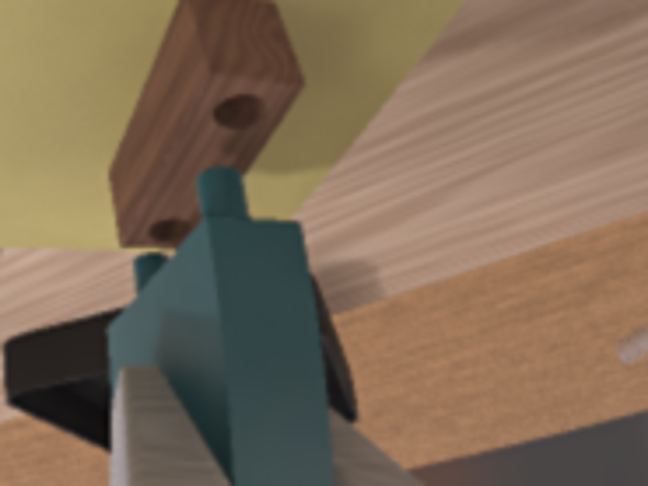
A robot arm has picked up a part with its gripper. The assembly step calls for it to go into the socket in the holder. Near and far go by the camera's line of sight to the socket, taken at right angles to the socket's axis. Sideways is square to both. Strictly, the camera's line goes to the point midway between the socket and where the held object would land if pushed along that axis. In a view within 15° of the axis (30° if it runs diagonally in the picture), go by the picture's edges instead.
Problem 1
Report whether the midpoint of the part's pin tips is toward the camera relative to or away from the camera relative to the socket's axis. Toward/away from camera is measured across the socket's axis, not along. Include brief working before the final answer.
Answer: Tip at [181, 221], socket at [201, 177]
Gap along the axis ≈ 2.8 mm
Pushed straight in, it lands at [179, 209]
Its miss has a component of 27.3 px away from the camera
Scale that way ≈ 2.66 px/mm
Offset = 27.3 / 2.66 = 10.3 mm
Final answer: away
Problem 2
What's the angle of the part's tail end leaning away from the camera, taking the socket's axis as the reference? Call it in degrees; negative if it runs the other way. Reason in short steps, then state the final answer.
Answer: Tip at [181, 221]
30 mm back along its center line: [198, 369]
If it were straight, that would be at [204, 364]
The difference has a component of 5.3 px away from the camera
At about 1.73 px/mm, that's 5.3 / 1.73 = 3.1 mm
Its tail end leans asin(3.1 / 30) = 6° that way, so its tip points toward the camera
Final answer: 6
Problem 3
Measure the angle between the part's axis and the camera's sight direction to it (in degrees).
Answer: 67 degrees
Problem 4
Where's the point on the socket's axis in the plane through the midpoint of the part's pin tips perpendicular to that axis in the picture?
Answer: [204, 190]
